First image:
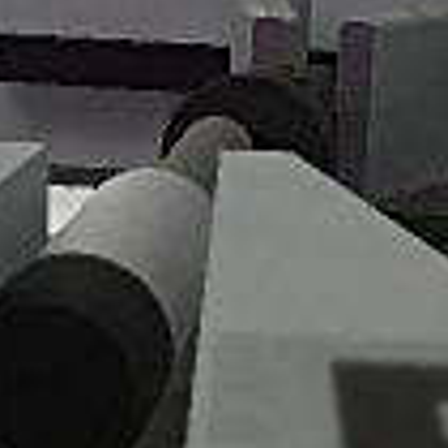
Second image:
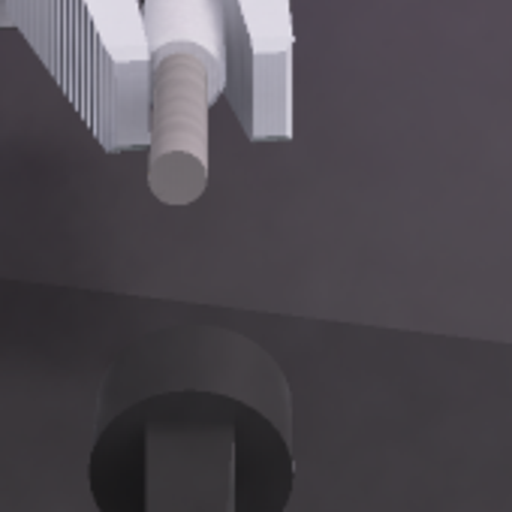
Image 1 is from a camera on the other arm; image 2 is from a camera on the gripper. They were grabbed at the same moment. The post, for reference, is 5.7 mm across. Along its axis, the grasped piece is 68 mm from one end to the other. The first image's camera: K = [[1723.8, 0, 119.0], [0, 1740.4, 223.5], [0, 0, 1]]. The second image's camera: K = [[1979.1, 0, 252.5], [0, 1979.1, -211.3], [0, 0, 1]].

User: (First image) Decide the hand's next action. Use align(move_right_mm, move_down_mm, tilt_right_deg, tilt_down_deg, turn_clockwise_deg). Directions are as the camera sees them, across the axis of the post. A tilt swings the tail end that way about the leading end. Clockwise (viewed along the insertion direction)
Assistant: align(1.9, -7.2, -1, -7, 0)
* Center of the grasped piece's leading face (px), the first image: (242, 161)
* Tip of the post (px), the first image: (216, 153)
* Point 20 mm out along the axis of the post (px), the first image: (252, 104)
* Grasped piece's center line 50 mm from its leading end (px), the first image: (307, 118)
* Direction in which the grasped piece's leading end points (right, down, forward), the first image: [-0.23, 0.14, -0.96]
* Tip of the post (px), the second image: (177, 178)
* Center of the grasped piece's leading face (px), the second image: (194, 403)
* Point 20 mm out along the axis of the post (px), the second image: (173, 276)
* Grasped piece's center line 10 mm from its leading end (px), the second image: (190, 485)
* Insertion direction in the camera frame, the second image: [-0.02, -0.24, 0.97]
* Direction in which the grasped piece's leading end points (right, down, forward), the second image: [0.00, -0.35, 0.94]
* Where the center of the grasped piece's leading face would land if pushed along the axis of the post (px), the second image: (196, 246)
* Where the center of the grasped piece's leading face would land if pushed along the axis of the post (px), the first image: (191, 242)
